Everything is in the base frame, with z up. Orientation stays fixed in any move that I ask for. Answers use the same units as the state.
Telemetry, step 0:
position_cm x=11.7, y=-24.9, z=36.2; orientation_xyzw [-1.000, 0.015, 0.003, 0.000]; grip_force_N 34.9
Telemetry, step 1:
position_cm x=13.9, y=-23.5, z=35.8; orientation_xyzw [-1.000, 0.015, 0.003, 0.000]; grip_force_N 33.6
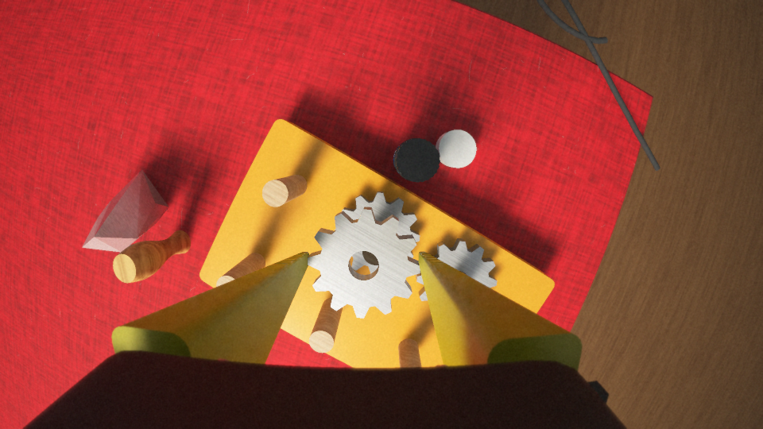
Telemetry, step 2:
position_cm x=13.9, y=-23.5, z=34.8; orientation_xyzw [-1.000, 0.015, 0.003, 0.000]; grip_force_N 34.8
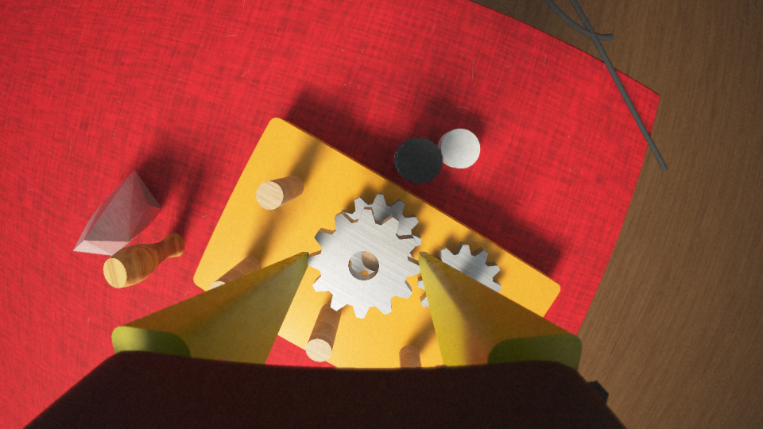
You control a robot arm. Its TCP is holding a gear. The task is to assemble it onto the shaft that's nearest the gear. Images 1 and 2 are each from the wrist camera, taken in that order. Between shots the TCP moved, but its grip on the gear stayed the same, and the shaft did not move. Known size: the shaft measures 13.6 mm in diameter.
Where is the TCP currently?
x=13.9, y=-23.5, z=34.8
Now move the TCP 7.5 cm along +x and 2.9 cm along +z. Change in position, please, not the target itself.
x=7.5, y=0.0, z=2.9
